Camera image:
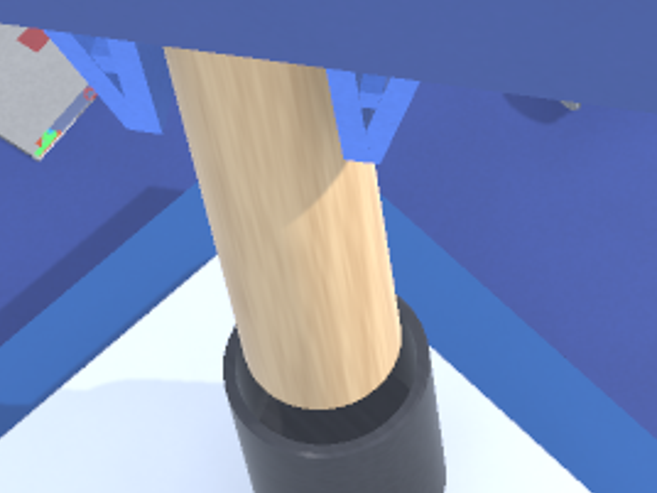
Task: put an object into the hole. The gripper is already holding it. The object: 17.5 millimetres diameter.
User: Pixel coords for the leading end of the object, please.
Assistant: [322, 338]
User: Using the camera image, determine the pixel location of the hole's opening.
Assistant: [326, 362]
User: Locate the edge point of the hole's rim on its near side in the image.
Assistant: [342, 442]
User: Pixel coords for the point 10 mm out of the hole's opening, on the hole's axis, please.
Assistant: [317, 320]
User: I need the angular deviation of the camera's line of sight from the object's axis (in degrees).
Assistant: 27.6 deg
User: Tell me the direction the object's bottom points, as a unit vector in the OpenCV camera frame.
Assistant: [0.04, 0.41, 0.91]
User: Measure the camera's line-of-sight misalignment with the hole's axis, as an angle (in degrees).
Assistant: 27.4 deg
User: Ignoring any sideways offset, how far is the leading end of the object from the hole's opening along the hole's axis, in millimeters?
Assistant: 4.0 mm
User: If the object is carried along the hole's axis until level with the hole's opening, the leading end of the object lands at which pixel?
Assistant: [325, 354]
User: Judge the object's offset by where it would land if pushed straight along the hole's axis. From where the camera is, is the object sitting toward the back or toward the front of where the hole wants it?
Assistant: back
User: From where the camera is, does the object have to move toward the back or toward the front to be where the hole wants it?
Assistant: front
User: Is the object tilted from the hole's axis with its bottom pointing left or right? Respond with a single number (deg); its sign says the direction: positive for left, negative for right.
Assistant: -0.1
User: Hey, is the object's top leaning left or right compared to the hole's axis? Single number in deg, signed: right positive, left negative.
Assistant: -0.1
